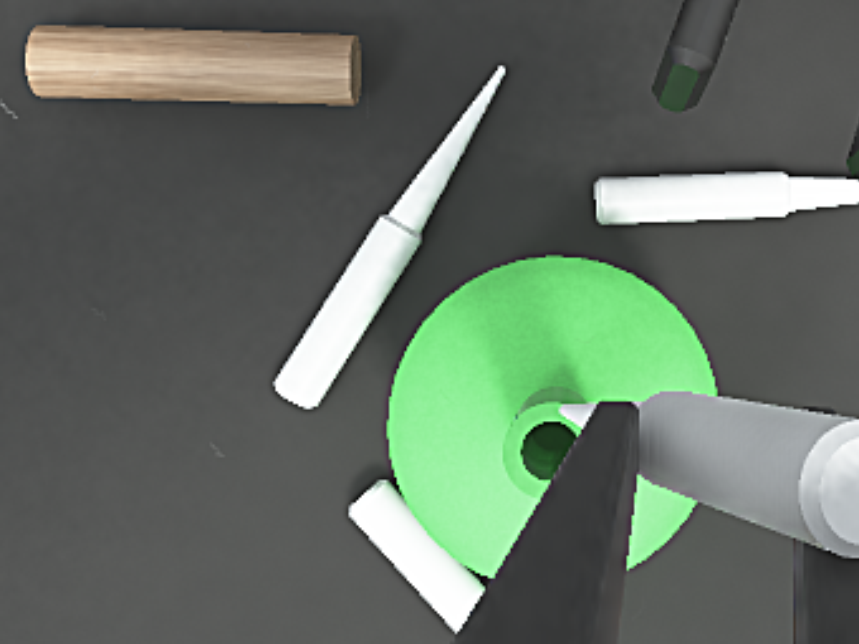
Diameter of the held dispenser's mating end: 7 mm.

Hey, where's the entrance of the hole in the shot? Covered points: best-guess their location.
[550, 451]
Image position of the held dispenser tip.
[565, 410]
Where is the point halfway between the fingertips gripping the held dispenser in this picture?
[716, 438]
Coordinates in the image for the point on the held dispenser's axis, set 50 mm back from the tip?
[725, 452]
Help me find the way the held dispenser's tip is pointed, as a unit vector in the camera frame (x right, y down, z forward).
[-0.39, 0.10, 0.92]
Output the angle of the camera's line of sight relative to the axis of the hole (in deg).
6°
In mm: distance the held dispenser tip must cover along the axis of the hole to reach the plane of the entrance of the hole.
Unclear when looking along the axis: probably 0 to 14 mm. A side view would settle it.
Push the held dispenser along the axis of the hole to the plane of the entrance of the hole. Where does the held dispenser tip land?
[565, 403]
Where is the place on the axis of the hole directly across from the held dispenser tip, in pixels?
[549, 460]
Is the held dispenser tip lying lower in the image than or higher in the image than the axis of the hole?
Higher
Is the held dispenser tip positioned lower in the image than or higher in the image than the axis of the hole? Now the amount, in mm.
Higher, 6 mm
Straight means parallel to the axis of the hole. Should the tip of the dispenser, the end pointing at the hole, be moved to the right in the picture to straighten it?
Yes
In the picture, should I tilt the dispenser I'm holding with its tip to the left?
No
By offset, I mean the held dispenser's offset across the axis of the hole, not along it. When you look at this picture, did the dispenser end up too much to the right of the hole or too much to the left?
right
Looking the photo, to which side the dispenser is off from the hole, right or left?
Right
